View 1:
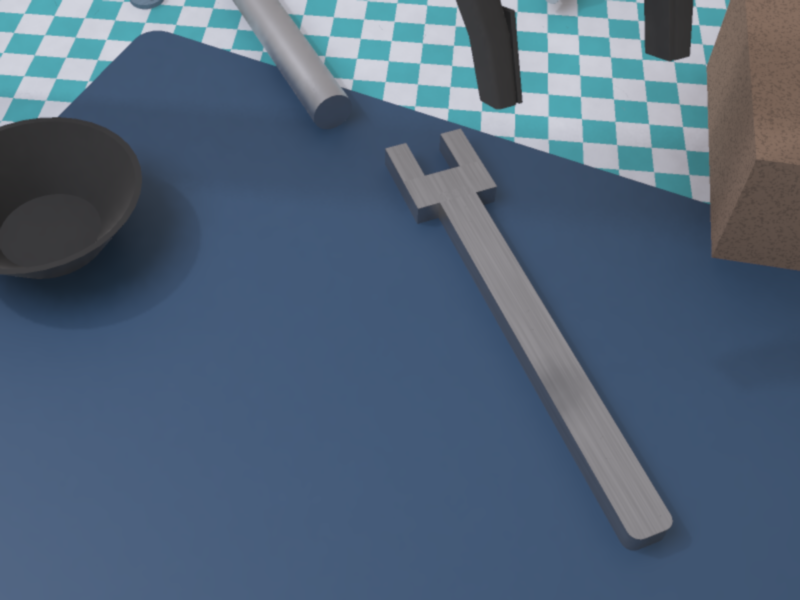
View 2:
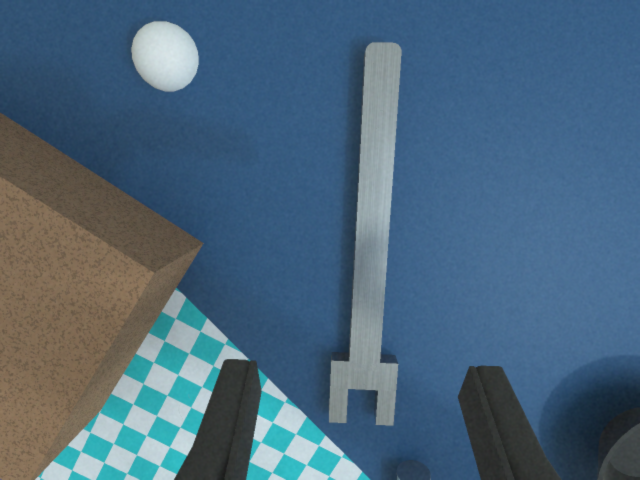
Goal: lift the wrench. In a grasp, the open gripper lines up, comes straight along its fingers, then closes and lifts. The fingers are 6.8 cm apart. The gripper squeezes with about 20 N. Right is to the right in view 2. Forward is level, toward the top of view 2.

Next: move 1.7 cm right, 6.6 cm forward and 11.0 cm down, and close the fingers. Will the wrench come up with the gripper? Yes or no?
No

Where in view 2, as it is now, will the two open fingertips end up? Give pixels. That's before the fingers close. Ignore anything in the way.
(320, 171) and (436, 172)

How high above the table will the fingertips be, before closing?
3.9 cm

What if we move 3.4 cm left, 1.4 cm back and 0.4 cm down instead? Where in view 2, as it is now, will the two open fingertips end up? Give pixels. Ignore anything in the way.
(168, 401) and (357, 407)

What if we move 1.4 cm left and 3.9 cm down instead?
(245, 326) and (400, 330)

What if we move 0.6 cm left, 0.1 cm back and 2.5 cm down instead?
(256, 343) and (426, 348)

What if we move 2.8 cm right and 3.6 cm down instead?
(340, 330) and (501, 334)

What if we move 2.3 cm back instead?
(261, 434) and (457, 441)

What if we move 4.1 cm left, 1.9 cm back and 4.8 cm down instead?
(196, 354) and (338, 357)

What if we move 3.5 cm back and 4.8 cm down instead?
(281, 387) and (423, 391)
